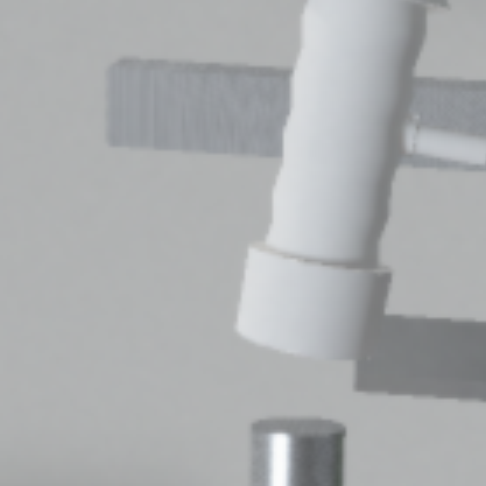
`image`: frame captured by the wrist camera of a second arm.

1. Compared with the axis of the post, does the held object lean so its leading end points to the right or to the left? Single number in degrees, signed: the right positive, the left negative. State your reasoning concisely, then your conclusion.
Leading end at [305, 342]
20 mm back along its center line: [346, 121]
If it were straight, that would be at [310, 117]
The difference has a component of 35.7 px to the right
At about 11.23 px/mm, that's 35.7 / 11.23 = 3.2 mm
Its tail end leans asin(3.2 / 20) = 9° that way, so its leading end points to the left
=> -9

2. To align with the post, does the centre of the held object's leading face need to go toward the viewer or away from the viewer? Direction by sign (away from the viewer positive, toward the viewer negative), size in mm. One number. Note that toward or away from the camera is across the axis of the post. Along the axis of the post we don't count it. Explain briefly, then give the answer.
Leading end at [305, 342], post at [297, 426]
Gap along the axis ≈ 6.9 mm
Pushed straight on, it lands at [303, 415]
Its miss has a component of 11.3 px away from the viewer
Scale that way ≈ 2.08 px/mm
Offset = 11.3 / 2.08 = 5.4 mm
=> -5.4

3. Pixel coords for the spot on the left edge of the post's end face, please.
[250, 425]

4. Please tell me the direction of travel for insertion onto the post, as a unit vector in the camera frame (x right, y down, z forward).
[-0.01, 0.95, 0.31]
